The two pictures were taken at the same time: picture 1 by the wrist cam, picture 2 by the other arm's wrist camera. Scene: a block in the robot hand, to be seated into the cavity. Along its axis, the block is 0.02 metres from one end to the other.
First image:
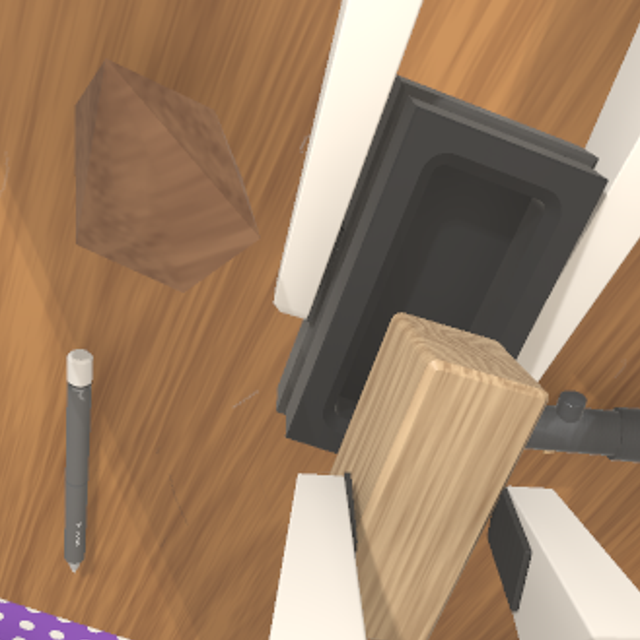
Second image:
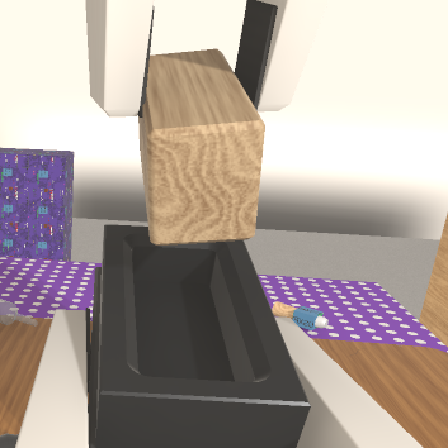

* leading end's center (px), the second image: (188, 188)
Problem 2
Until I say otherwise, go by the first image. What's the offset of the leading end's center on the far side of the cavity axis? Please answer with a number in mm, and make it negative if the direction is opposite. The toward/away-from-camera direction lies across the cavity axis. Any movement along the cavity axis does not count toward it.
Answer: 14
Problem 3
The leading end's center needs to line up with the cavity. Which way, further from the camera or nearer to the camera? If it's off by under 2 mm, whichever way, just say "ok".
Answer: nearer
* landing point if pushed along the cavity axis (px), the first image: (386, 415)
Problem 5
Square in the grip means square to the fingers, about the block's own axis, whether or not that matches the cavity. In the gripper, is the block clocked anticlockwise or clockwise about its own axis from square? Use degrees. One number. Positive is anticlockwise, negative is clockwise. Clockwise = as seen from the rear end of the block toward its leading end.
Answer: -15
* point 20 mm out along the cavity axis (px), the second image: (201, 190)
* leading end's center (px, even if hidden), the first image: (393, 452)
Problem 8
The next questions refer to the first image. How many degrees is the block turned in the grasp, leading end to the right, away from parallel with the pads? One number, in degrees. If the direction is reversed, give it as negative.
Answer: -8
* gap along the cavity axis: 13 mm
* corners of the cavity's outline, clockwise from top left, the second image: (132, 237), (217, 241), (259, 374), (139, 367)
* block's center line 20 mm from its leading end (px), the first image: (428, 520)
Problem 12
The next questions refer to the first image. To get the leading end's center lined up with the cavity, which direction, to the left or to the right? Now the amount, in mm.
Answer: right, 11 mm
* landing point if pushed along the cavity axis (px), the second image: (179, 247)
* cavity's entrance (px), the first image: (434, 319)
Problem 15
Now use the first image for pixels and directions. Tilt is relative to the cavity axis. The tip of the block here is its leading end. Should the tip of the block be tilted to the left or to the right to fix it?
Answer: The tip should be tilted to the right.
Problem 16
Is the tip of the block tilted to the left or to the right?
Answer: The tip is tilted to the left.
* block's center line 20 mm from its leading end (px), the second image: (190, 83)
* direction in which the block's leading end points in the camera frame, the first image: [-0.13, -0.48, 0.87]
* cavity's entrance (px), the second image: (185, 293)
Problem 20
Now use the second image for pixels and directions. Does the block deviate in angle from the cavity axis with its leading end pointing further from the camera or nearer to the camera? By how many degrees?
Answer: further, 5°
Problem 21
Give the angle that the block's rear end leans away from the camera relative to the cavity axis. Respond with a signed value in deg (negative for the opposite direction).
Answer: -5
